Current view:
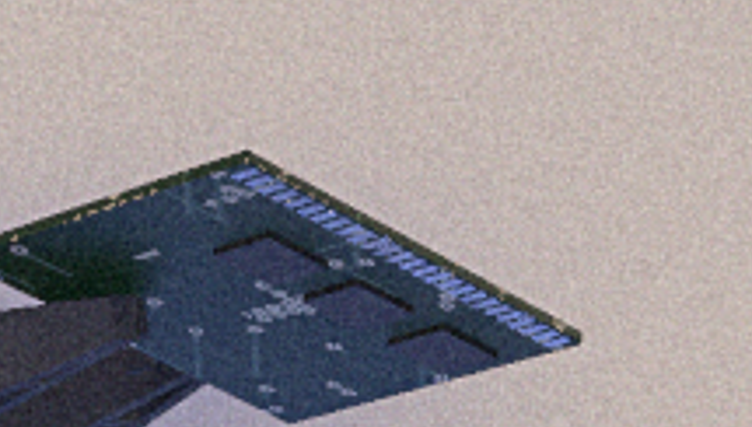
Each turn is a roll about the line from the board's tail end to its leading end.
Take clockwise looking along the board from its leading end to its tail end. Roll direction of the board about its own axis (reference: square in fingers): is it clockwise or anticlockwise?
clockwise

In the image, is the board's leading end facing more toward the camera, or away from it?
toward
